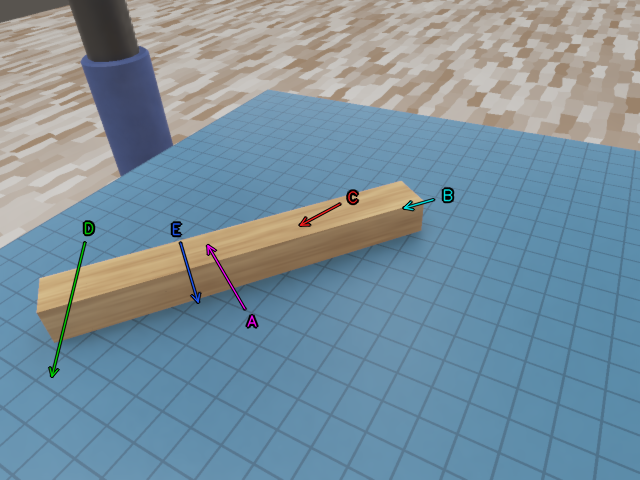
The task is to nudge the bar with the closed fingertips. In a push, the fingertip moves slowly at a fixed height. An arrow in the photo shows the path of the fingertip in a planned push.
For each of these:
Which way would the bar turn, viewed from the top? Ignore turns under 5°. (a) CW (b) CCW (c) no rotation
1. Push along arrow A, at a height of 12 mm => a
